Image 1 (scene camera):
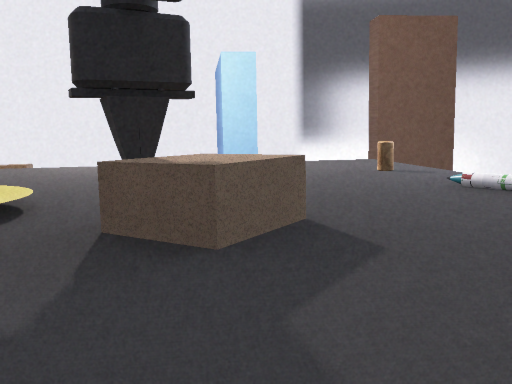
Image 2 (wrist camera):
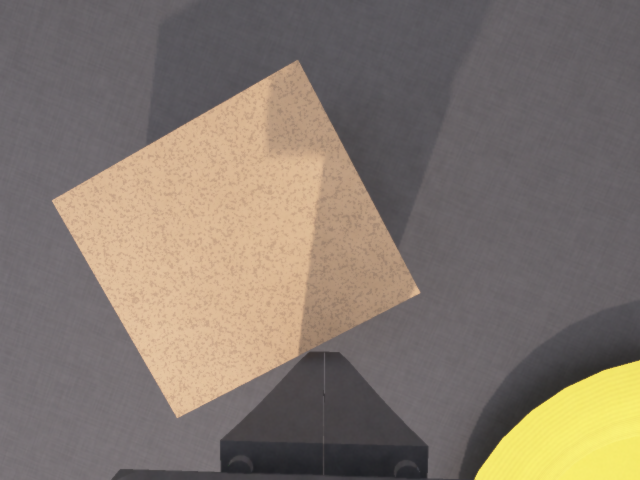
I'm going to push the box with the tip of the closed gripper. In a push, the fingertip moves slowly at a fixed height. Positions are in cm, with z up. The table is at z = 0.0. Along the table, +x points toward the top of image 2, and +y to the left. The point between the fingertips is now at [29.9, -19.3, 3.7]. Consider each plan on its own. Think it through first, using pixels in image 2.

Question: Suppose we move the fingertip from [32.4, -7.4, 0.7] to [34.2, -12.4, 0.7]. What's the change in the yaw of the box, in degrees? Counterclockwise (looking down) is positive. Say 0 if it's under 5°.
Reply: Center of mass: [252, 242]
Path: [112, 294] to [199, 262]
The line of the push goes through the center of mass.
That leaves almost no lever to turn it.
Answer: 0

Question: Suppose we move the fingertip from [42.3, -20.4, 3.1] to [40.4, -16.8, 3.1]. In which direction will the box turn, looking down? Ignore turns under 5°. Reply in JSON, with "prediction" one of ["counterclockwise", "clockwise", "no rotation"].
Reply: Center of mass: [252, 242]
Path: [350, 84] to [269, 129]
Looking along the push, its line passes 4.0 cm right of the center of mass.
Pushing on the right turns it counterclockwise.
Answer: {"prediction": "counterclockwise"}
